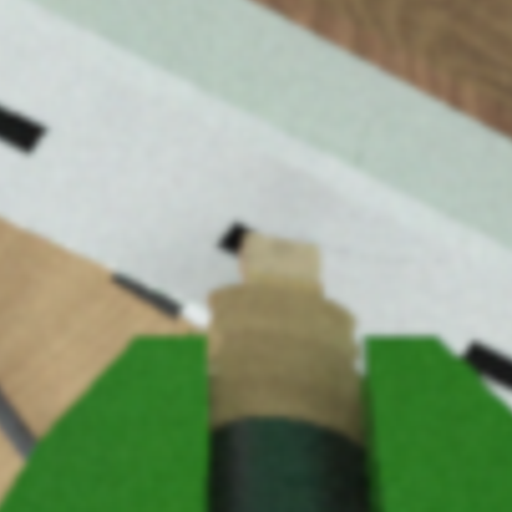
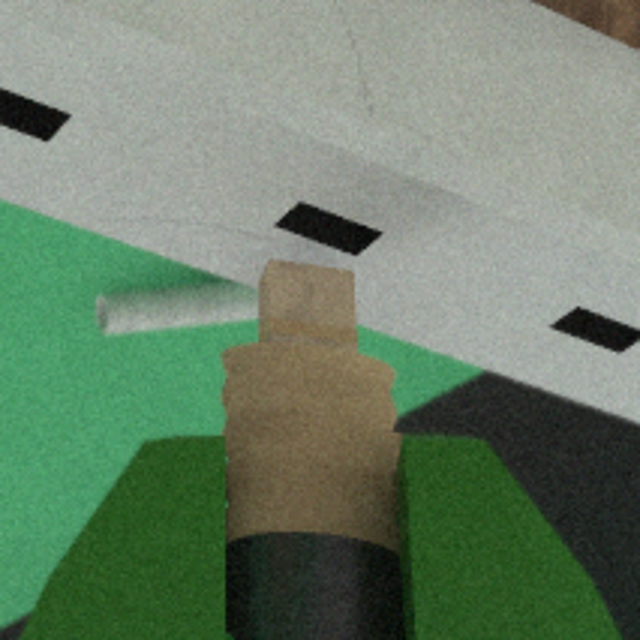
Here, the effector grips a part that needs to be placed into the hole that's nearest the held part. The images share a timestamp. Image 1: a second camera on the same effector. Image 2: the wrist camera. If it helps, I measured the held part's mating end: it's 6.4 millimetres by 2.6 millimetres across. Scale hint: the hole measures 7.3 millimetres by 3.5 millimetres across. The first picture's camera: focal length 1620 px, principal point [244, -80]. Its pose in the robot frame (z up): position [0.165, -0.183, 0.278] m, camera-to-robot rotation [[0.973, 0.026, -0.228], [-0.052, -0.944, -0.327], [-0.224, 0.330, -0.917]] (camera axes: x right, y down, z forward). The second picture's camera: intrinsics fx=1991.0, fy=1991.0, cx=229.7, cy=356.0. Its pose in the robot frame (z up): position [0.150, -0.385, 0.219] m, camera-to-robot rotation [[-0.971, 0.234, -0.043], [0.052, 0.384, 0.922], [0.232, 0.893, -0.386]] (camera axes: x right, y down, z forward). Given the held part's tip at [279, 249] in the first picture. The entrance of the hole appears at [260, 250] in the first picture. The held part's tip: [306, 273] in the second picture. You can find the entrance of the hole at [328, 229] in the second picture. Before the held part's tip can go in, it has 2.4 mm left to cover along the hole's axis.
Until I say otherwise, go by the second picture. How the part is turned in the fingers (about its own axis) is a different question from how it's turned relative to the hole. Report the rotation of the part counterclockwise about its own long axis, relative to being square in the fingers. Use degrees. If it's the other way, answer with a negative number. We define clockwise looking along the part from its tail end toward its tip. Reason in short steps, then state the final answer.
Across its tip, its midline runs from [263, 267] to [348, 279]
Square in the fingers, that would run from [261, 273] to [350, 273]
So it's rolled about 14° clockwise
Answer: -14
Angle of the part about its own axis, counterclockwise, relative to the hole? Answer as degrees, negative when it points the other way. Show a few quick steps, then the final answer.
Across its tip, its midline runs from [263, 267] to [348, 279]
Matched to the hole, that would run from [268, 260] to [342, 286]
So it's rolled about 18° counterclockwise
Answer: +18
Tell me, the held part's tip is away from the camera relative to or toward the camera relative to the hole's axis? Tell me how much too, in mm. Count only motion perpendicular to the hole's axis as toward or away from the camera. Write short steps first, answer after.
The second picture: tip at [306, 273], hole at [328, 229]
The first picture: tip at [279, 249], hole at [260, 250]
Let g be the gap along the axis, d the offset away from the second picture's camera, and s the offset to the right in the second picture
s ≈ -1.7 mm
In the second picture it looks 3.1 mm out along the axis: 0.81 g + 0.58 d = 3.1
In the first picture it looks -0.1 mm out along the axis: 0.64 g - 0.77 d + 0.02 s = -0.1
Solving: g = 2.4 mm, d = 2.0 mm
Answer: away, 2.0 mm
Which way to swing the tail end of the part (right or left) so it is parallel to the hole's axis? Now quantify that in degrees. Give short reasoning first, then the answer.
Tip at [306, 273]
20 mm back along its center line: [312, 520]
If it were straight, that would be at [312, 520]
The difference has a component of 0.0 px left
At about 14.94 px/mm, that's 0.0 / 14.94 = 0.0 mm
Its tail end leans asin(0.0 / 20) = 0° that way
Answer: 0°
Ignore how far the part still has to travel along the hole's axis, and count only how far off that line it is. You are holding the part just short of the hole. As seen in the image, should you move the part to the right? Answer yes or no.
Yes
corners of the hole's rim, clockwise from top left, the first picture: [235, 219], [306, 255], [284, 281], [213, 246]
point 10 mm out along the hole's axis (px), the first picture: [261, 330]
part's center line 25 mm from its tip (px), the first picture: [288, 476]
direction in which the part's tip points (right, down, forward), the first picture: [-0.01, -0.47, 0.88]
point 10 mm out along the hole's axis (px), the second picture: [333, 346]
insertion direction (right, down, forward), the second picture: [0.00, -0.85, 0.53]
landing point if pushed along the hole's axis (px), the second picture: [305, 246]
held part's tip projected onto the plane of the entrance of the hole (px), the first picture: [279, 231]
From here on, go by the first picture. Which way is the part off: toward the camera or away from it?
Toward the camera, 2.1 mm.
